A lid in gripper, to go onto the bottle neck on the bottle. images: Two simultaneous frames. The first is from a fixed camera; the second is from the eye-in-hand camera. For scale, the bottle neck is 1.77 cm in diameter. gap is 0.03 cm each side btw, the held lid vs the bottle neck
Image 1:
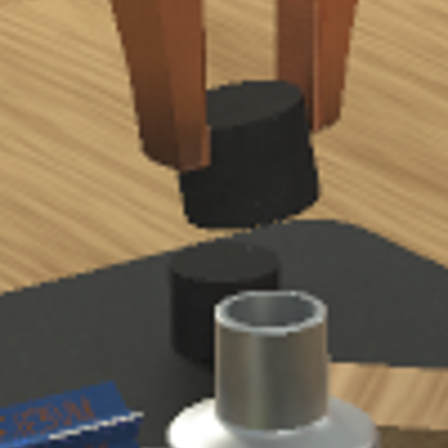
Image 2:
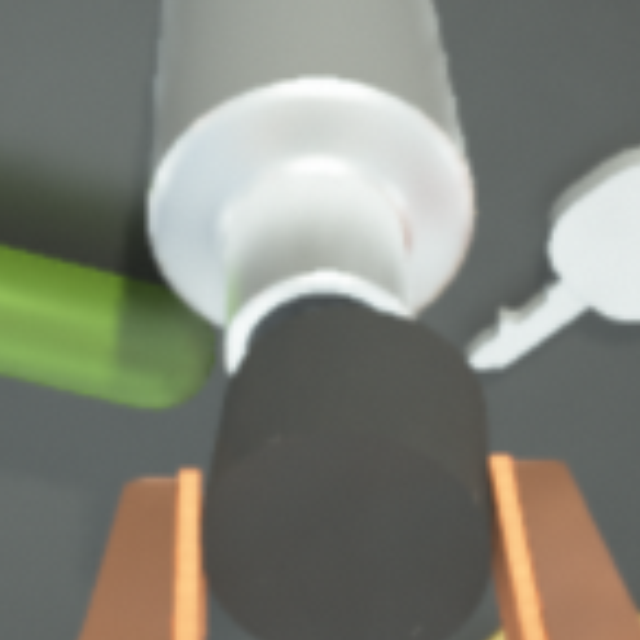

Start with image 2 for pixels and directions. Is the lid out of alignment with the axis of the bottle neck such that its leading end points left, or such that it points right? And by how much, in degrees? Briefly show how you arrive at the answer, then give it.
Leading end at (355, 416)
10 mm back along its center line: (348, 494)
If it were straight, that would be at (363, 506)
The difference has a component of 14.1 px left
At about 13.04 px/mm, that's 14.1 / 13.04 = 1.1 mm
Its rear end leans asin(1.1 / 10) = 6° that way, so its leading end points right
=> Right, 6°

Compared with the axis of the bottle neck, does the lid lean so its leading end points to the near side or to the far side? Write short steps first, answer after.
If it were straight, the lid would be seen about 42° from end-on
It's seen about 36° from end-on
Its rear end leans 42 - 36 = 6° to the near side, so its leading end points to the far side
=> Far side

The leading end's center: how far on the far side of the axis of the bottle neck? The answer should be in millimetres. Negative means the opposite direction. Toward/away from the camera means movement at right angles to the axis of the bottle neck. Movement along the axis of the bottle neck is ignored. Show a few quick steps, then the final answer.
Image 2: leading end at (355, 416), bottle neck at (322, 354)
Image 1: leading end at (253, 205), bottle neck at (270, 310)
Let g be the gap along the axis, d the offset away from image 2's camera, and s the offset to the right in image 2
s ≈ 2.4 mm
In image 2 it looks 5.1 mm out along the axis: 0.65 g + 0.76 d - 0.01 s = 5.1
In image 1 it looks 16.3 mm out along the axis: 0.93 g - 0.26 d + 0.26 s = 16.3
Solving: g = 15.1 mm, d = -6.2 mm
=> -6.2
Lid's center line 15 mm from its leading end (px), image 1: (236, 115)
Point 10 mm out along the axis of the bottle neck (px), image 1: (270, 249)
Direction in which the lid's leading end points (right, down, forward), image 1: [0.17, 0.95, 0.26]
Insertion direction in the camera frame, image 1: [0.01, 0.96, 0.28]
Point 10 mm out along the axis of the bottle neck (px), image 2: (328, 431)
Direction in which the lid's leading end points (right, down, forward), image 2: [0.09, -0.38, 0.92]
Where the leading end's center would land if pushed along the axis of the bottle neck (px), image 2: (343, 299)
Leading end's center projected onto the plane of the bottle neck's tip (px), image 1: (254, 296)

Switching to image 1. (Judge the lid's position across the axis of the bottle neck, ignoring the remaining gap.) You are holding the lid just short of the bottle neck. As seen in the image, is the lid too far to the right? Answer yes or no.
No

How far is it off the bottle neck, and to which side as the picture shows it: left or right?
2.5 mm to the left
